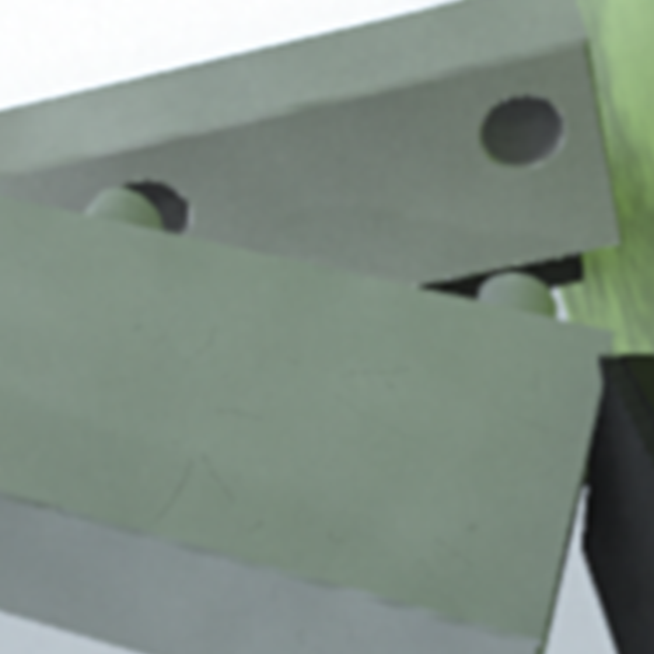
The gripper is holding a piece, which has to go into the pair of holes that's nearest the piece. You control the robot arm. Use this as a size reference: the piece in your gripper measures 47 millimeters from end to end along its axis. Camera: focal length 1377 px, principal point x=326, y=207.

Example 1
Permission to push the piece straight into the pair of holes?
No. Swing the piece's rear end 17° to the right and 4° toward the viewer, pivoting on its leading end. Twist it 17° anticlockwise, as seen from its rear end. Move the piece 1.5 mm to the right and 2.5 mm toward the viewer. Then guide it straight in.

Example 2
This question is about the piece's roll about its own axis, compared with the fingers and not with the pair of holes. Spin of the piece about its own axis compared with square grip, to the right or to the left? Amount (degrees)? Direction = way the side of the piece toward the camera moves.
1° left

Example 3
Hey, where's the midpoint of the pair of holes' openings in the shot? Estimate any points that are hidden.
x=332, y=175

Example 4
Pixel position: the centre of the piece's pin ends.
x=317, y=256

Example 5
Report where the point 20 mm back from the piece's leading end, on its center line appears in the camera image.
x=253, y=379

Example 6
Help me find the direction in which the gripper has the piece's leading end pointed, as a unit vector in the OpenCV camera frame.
[0.31, -0.57, 0.76]

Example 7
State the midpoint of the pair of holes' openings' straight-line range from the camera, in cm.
15.9 cm

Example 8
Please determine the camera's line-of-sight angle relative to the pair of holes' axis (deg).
32

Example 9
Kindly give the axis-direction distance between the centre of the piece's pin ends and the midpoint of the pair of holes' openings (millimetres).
12.8

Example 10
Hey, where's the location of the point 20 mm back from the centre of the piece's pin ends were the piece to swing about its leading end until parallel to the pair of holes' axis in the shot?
x=315, y=376

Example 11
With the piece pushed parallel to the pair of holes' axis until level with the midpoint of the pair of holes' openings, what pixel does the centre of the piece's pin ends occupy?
x=319, y=193
